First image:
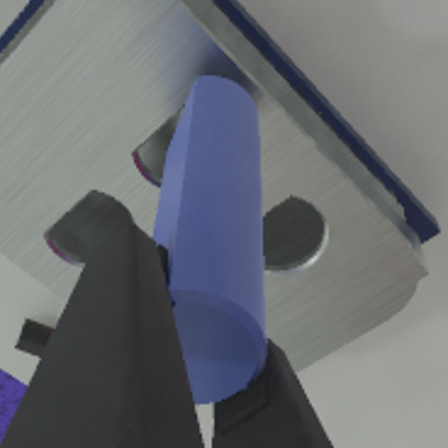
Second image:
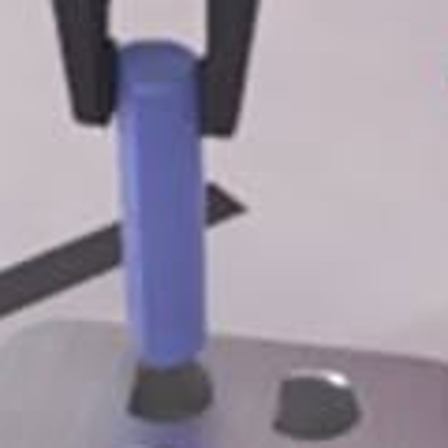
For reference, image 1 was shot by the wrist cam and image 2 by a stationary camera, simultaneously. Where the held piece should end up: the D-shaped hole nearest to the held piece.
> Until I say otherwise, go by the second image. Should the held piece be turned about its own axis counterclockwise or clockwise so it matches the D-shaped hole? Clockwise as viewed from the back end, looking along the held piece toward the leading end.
clockwise
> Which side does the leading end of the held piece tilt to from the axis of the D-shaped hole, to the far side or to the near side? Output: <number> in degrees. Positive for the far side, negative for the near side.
-1.3
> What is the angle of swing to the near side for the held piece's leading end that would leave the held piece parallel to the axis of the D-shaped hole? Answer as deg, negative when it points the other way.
-1.3
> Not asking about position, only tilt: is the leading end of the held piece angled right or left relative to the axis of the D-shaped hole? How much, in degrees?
1.6 deg right
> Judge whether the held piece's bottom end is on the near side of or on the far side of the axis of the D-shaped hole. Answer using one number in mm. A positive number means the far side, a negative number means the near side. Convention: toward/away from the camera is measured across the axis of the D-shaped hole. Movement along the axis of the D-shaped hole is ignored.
10.2
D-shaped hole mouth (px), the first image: (183, 148)
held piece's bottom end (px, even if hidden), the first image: (208, 122)
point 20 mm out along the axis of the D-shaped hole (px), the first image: (178, 197)
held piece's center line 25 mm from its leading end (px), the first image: (203, 182)
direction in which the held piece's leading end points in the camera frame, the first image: [0.10, -0.65, 0.75]
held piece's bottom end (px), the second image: (161, 341)
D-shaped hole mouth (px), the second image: (164, 388)
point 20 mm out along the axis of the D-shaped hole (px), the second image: (164, 317)
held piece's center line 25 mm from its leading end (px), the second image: (158, 250)
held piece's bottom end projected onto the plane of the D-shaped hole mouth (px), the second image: (161, 358)
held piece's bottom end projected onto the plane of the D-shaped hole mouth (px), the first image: (209, 111)
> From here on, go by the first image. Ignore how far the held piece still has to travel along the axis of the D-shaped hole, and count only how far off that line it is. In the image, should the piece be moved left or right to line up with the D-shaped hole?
Left
